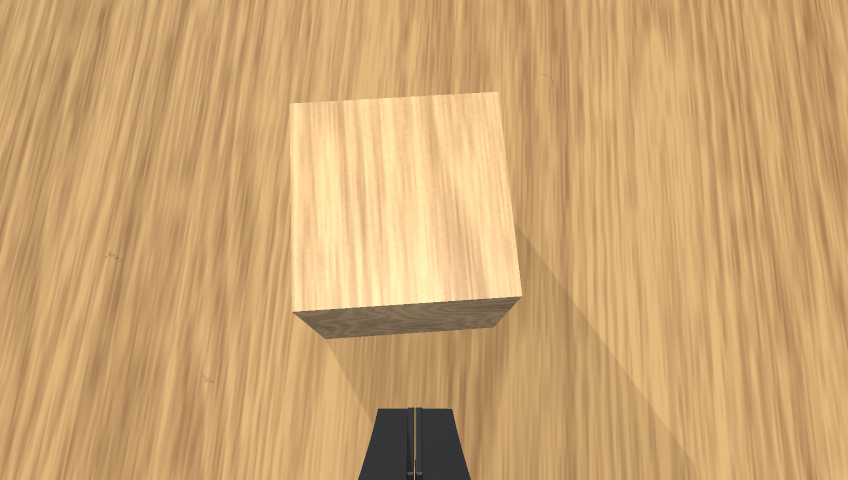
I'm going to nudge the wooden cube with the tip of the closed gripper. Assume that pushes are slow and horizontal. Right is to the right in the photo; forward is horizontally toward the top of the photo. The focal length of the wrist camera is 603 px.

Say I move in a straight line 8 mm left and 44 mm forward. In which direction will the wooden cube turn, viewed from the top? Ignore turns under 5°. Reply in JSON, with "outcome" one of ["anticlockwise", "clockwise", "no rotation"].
{"outcome": "clockwise"}
